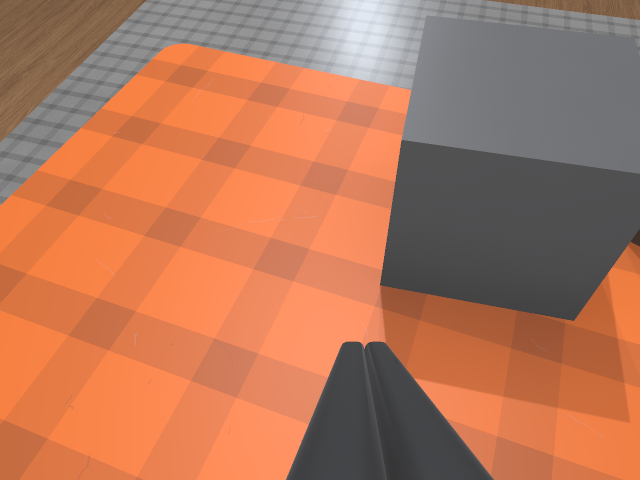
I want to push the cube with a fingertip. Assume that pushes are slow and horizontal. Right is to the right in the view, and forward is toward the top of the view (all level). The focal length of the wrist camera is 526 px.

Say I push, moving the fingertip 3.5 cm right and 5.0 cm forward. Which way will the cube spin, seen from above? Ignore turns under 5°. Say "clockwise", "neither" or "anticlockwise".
neither
